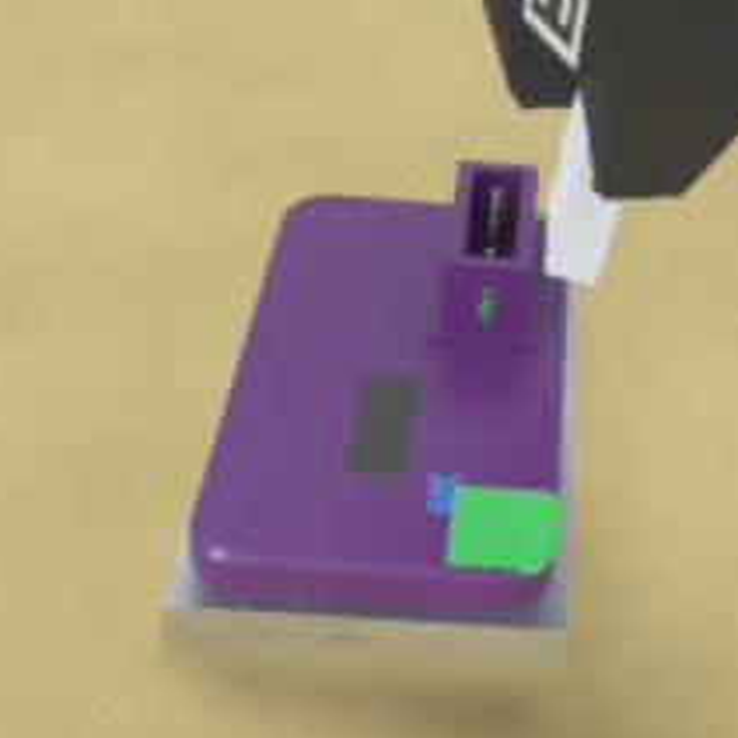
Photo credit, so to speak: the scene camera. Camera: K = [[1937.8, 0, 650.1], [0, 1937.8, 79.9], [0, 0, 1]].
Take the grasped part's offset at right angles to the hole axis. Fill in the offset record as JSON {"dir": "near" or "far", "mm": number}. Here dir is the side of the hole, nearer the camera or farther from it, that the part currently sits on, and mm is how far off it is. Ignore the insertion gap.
{"dir": "near", "mm": 15}

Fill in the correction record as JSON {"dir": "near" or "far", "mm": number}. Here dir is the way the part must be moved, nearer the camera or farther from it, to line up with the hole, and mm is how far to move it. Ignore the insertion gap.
{"dir": "far", "mm": 15}

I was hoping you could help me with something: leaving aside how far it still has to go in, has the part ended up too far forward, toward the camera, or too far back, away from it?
forward

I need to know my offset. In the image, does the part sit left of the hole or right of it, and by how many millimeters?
Right of it, 11 mm

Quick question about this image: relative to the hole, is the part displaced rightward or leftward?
It's displaced rightward.

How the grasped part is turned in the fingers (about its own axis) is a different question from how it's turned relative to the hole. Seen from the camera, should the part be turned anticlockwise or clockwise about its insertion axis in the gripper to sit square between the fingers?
Anticlockwise

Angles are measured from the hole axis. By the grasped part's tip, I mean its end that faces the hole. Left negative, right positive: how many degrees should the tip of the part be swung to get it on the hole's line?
12°

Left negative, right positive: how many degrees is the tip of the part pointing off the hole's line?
-12°

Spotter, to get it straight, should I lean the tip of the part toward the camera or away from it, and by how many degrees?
Away from the camera, 5°

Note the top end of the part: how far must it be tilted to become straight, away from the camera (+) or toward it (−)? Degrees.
-5°

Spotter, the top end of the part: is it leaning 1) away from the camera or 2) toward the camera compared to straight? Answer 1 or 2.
1
